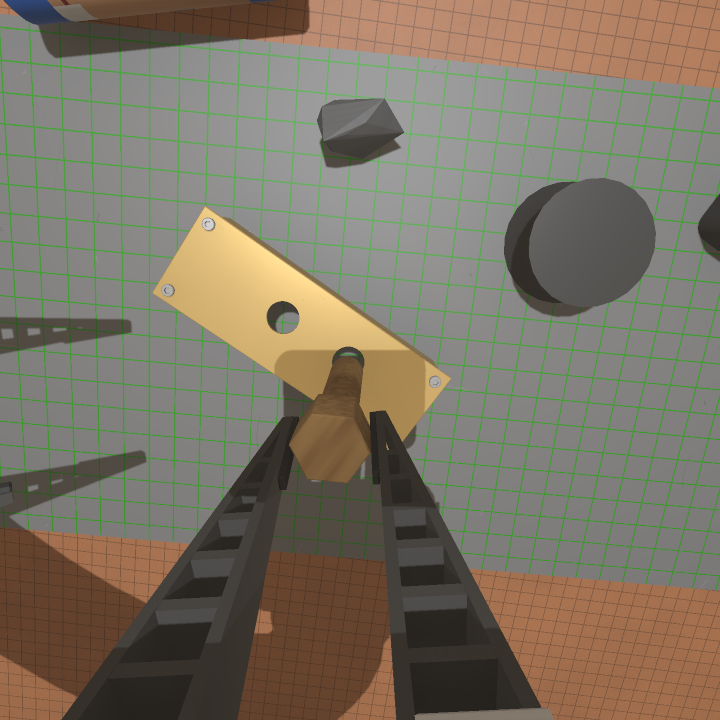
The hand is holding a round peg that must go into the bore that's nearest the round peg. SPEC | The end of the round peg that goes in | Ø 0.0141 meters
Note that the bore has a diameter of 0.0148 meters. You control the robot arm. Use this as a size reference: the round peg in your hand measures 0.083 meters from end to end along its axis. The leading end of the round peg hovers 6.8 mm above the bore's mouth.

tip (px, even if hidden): (347, 370)
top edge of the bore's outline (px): (348, 346)
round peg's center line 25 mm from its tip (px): (343, 388)
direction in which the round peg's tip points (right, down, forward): [0.04, -0.25, 0.97]
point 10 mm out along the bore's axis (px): (347, 367)
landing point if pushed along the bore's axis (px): (347, 367)

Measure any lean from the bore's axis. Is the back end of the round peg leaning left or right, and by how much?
Left, 2°

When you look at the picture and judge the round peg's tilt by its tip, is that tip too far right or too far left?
The tip is too far right.

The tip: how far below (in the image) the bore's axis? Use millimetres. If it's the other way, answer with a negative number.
2.2

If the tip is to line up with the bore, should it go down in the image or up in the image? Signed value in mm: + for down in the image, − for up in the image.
-2.2

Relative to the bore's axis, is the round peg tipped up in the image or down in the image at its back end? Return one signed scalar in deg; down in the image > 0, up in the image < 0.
1
